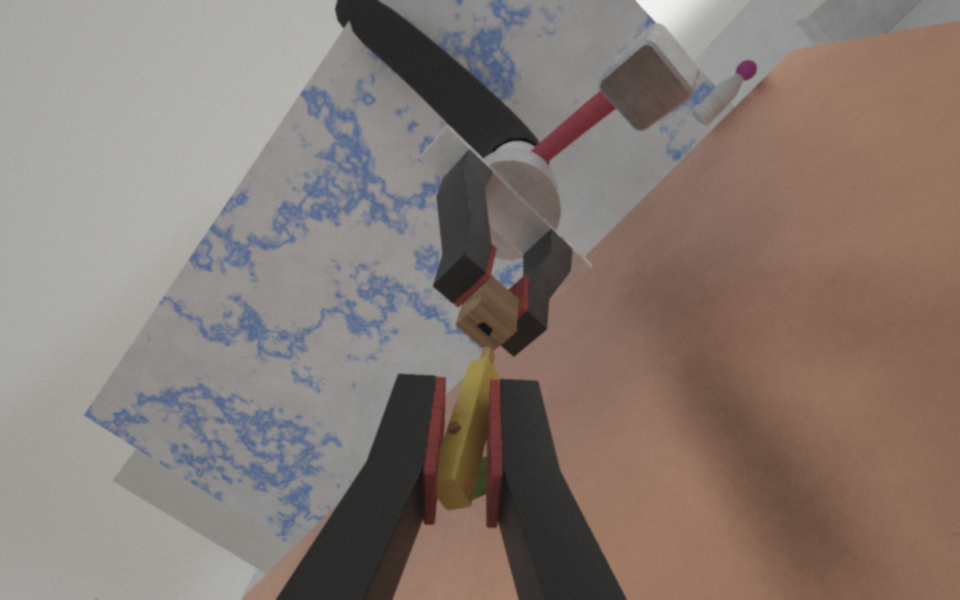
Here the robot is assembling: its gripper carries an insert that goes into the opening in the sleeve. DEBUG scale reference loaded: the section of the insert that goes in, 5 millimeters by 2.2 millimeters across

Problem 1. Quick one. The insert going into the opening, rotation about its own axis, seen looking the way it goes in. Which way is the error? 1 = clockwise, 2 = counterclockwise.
1

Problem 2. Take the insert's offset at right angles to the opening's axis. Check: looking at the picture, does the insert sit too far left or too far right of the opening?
Too far right

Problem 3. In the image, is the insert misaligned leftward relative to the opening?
No

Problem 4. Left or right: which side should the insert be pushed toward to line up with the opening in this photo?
left

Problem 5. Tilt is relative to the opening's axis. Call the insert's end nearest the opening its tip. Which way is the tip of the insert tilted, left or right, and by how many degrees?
Right, 4 degrees

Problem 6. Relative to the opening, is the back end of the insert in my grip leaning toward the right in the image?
No

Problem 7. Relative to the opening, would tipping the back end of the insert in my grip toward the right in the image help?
Yes

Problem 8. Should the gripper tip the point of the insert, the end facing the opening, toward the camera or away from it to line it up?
Away from it
